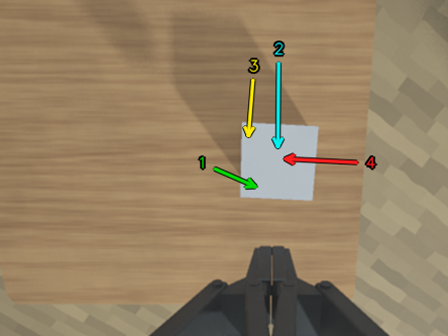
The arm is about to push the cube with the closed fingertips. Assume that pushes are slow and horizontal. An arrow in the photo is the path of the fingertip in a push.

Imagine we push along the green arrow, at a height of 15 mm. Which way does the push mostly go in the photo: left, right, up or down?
right

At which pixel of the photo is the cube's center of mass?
(277, 159)

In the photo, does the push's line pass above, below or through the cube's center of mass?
Below it

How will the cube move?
It slides, and turns counterclockwise by about 30° (seen from above).
